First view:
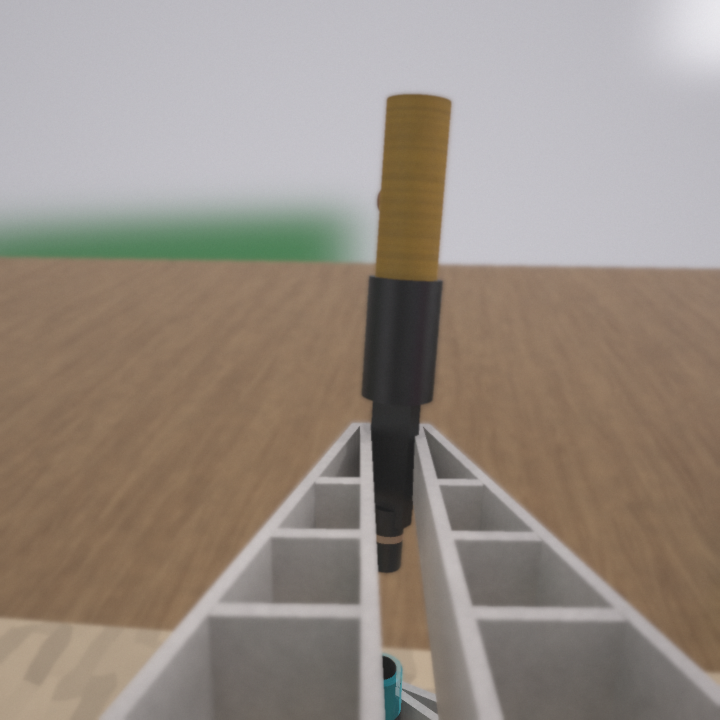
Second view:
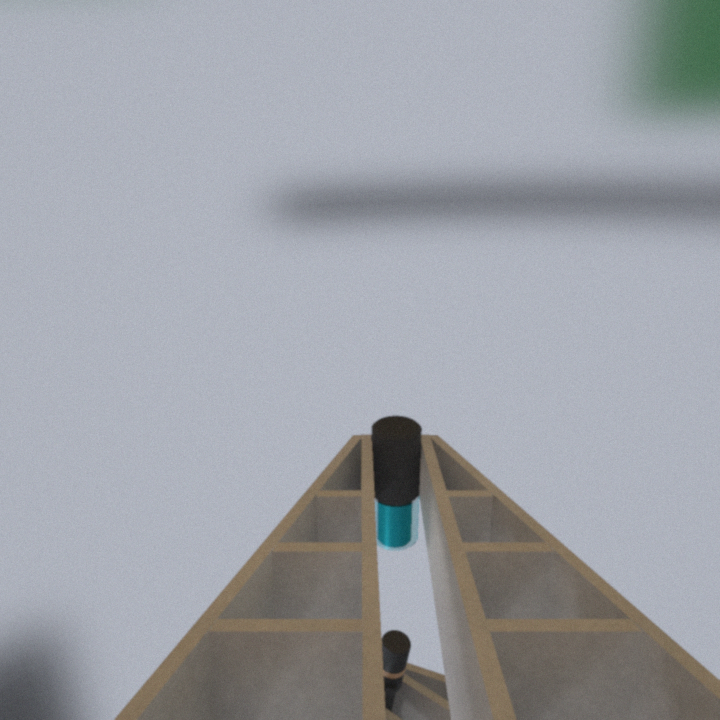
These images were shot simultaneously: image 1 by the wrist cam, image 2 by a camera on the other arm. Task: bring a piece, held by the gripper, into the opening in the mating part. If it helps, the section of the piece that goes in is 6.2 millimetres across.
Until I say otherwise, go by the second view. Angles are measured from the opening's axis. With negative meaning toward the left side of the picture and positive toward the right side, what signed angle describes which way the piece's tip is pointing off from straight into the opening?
+9°
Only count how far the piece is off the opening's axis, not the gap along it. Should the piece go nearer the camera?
No
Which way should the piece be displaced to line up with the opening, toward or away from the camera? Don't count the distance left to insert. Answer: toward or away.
away
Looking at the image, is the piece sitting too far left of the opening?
No
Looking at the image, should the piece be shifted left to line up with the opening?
Yes
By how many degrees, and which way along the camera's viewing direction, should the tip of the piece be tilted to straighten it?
3° away from the camera
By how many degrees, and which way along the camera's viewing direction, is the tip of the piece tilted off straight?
3° toward the camera
